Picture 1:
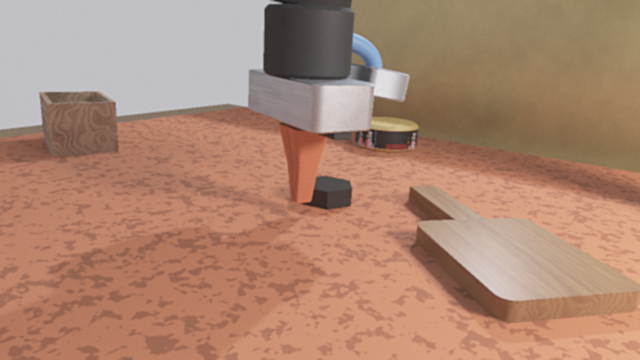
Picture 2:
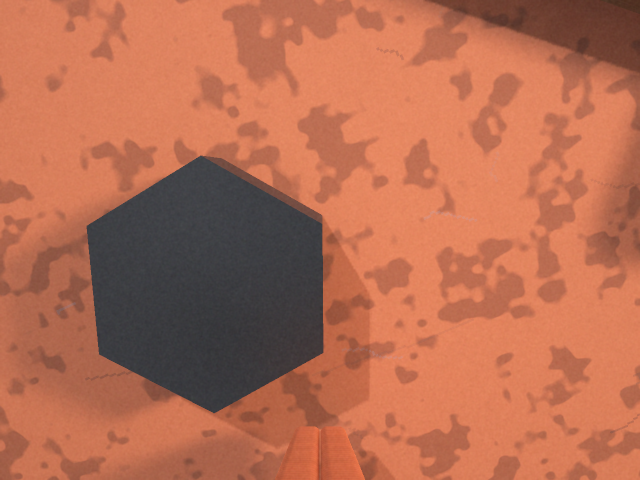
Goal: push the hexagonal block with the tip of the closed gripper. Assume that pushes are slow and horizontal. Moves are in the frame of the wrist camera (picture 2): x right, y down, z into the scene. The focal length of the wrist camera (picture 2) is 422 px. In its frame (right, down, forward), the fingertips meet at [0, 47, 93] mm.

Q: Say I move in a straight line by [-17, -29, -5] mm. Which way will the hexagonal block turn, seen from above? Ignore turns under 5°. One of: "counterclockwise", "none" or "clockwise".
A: none
